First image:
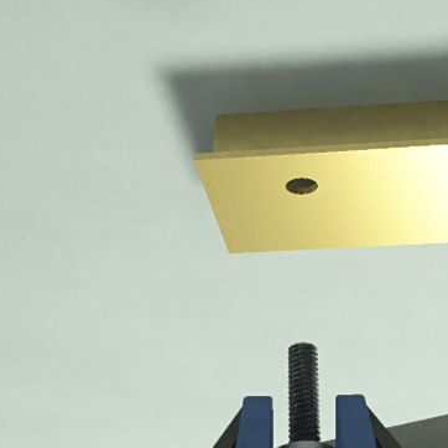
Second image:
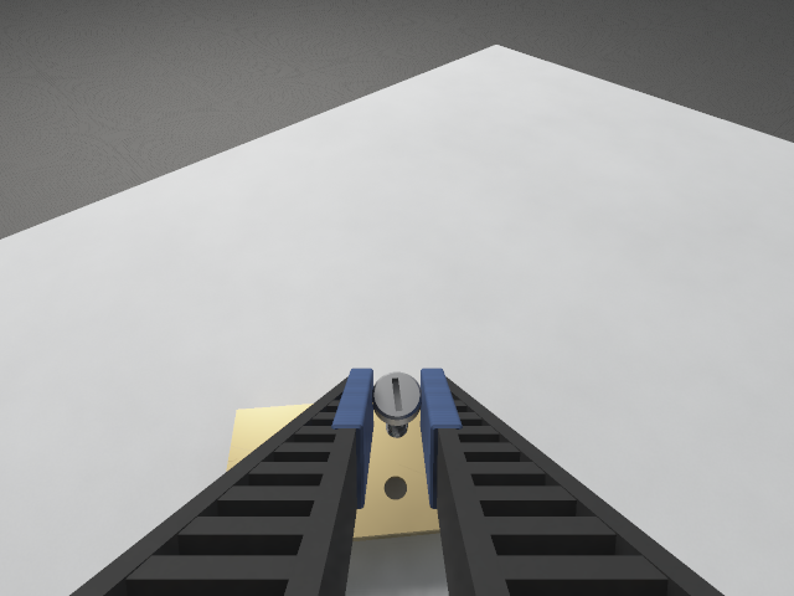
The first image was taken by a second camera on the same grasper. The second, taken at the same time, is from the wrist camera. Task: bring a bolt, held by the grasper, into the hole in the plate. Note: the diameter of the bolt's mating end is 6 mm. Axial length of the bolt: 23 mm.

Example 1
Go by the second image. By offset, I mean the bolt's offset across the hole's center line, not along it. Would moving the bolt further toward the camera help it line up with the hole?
Yes

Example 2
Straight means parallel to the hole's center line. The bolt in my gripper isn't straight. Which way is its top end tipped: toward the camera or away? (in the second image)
Toward the camera.
